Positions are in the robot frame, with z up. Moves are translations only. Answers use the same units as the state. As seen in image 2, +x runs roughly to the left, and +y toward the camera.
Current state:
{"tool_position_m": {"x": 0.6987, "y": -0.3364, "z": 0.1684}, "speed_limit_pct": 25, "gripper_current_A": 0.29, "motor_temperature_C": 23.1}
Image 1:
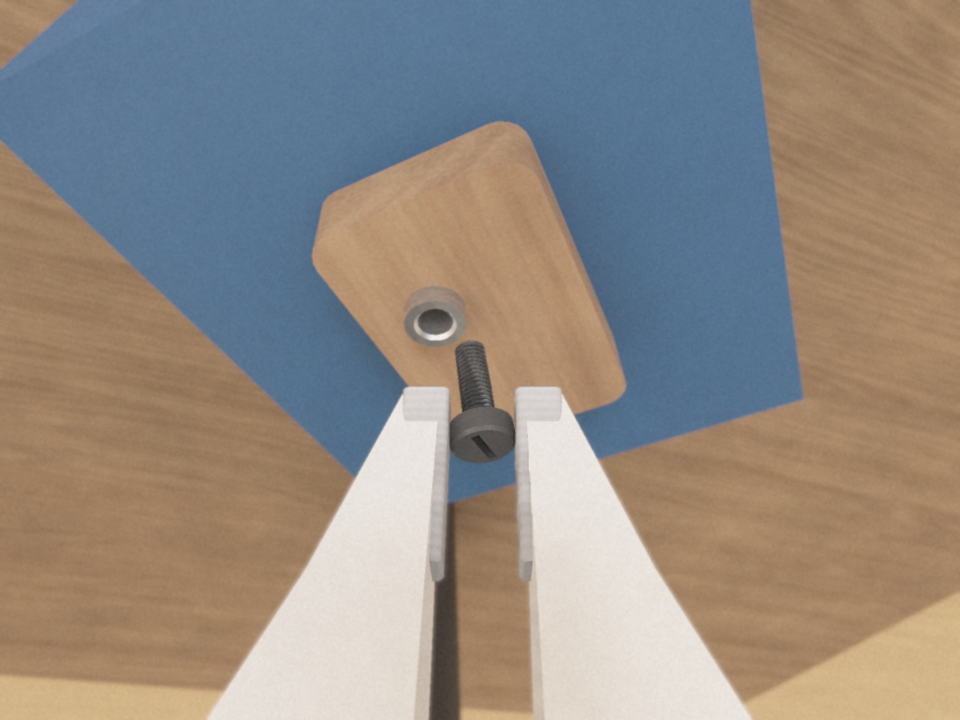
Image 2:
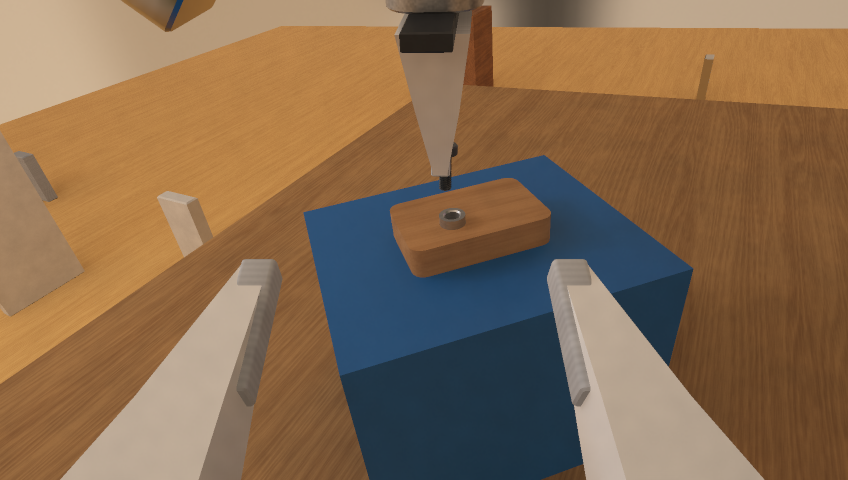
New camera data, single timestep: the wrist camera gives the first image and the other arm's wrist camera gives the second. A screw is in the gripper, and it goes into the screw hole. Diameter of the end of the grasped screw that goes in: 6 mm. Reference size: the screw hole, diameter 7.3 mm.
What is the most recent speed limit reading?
25%

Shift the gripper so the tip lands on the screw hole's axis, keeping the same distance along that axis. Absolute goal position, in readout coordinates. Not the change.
{"x": 0.6971, "y": -0.3292, "z": 0.1684}

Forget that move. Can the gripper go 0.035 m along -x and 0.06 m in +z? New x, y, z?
{"x": 0.6637, "y": -0.3364, "z": 0.2284}
